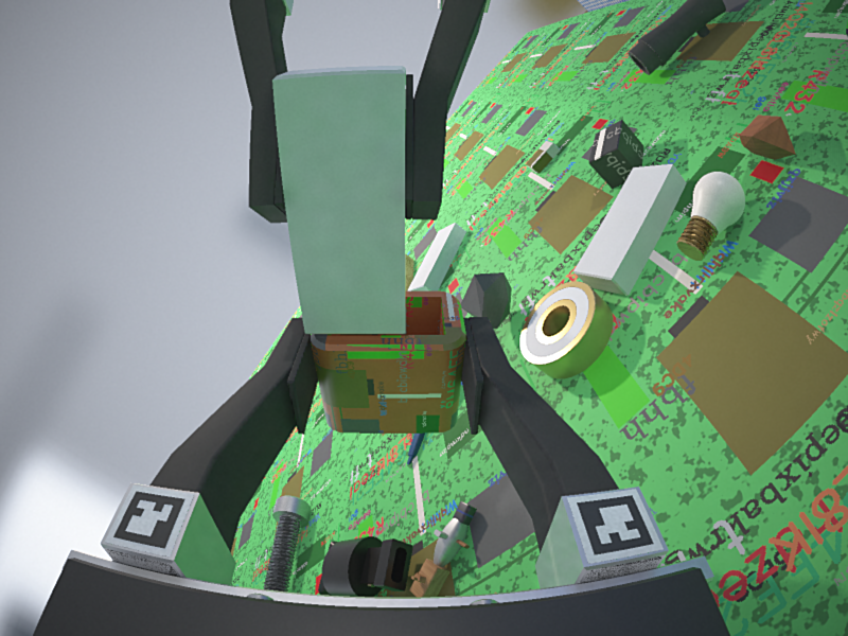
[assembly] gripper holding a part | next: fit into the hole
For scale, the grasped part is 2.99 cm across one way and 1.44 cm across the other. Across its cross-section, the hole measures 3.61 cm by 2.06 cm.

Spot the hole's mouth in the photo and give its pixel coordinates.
(387, 315)
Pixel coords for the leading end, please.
(356, 320)
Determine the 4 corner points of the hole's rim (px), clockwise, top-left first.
(335, 297), (441, 296), (445, 335), (327, 335)
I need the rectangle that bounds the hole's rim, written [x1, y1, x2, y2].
[327, 296, 445, 335]
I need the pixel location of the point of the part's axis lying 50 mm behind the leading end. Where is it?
(345, 161)
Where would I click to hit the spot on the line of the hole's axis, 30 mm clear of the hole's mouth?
(384, 229)
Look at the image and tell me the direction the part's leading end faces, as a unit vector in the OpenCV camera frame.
[-0.02, 0.80, 0.60]
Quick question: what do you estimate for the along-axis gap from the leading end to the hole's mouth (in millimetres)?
2.1 mm
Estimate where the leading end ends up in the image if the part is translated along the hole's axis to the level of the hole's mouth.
(357, 326)
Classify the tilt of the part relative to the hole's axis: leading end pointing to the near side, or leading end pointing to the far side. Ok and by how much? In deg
0°
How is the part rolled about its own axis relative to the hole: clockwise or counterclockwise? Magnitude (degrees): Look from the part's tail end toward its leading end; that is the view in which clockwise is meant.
0°
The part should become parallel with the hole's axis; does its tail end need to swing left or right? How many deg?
0°
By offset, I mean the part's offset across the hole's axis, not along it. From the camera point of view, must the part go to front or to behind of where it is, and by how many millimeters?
To behind, 4.8 mm
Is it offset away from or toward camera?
Toward
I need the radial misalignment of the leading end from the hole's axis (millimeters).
10.8 mm
